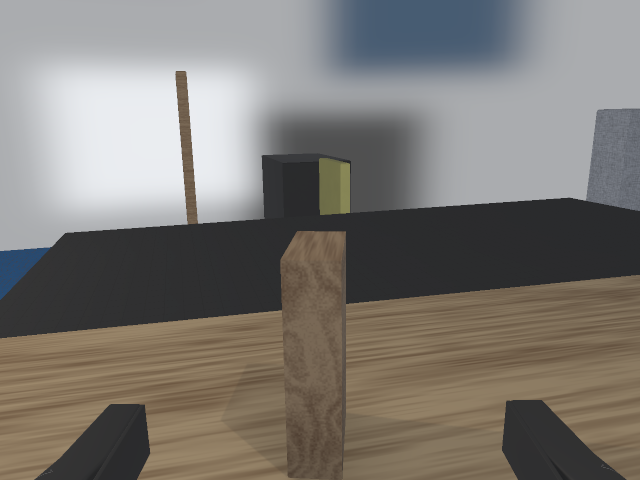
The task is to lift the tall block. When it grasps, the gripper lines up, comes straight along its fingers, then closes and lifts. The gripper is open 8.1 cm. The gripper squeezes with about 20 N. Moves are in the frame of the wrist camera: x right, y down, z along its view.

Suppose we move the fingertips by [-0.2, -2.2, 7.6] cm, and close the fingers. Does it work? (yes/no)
no

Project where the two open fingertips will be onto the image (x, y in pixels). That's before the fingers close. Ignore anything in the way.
[213, 295] and [423, 293]
